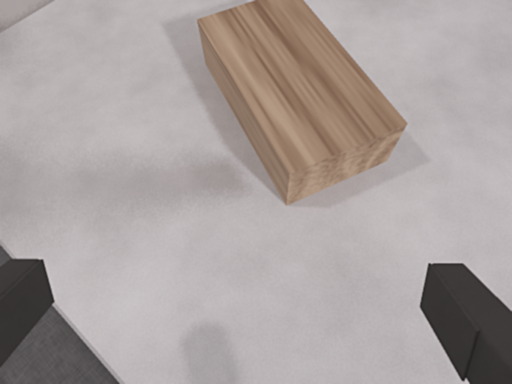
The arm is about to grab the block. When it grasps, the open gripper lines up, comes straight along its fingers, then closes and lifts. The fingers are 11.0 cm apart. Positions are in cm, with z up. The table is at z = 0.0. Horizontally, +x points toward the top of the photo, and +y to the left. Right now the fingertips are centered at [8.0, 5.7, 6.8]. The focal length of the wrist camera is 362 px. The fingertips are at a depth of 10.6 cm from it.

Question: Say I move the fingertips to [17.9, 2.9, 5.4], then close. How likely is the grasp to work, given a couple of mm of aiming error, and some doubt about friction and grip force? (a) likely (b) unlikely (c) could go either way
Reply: b
